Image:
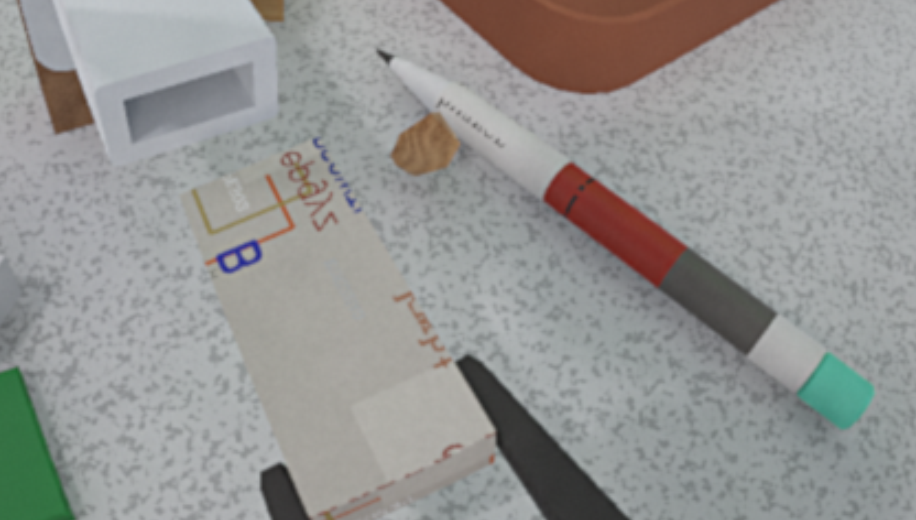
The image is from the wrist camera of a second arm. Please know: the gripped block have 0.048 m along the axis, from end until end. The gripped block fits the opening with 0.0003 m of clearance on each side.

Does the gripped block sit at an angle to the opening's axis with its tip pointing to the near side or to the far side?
far side
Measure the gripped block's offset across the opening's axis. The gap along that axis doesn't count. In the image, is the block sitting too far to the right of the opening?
Yes
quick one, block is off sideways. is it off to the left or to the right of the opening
to the right
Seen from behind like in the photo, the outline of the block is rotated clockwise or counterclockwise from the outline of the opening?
counterclockwise
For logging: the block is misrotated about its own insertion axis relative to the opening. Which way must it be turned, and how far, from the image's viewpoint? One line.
clockwise 10 degrees
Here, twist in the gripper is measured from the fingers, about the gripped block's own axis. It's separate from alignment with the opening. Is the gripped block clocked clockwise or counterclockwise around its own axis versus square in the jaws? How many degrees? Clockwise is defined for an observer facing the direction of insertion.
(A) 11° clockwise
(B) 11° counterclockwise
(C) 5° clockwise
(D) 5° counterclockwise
C
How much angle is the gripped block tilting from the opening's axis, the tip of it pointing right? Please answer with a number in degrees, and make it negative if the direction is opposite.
2
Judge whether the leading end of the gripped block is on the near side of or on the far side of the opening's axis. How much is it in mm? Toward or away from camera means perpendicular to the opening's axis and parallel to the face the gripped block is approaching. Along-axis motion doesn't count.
near side, 1.3 mm
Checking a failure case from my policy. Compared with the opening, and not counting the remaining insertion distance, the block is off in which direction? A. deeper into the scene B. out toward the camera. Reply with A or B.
B
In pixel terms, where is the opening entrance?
(191, 103)
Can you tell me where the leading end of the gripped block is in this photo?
(256, 186)
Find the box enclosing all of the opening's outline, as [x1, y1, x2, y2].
[122, 61, 255, 144]
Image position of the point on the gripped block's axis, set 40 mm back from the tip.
(378, 432)
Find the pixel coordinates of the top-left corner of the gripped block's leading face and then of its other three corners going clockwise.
(178, 194), (318, 135), (329, 178), (197, 234)
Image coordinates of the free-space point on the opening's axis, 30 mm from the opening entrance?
(266, 249)
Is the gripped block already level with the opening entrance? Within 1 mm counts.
no
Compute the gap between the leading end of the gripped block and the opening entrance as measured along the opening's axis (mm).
21.0 mm
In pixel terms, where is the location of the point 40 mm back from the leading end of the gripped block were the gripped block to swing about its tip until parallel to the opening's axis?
(395, 434)
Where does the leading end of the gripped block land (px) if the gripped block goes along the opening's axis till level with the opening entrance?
(204, 90)
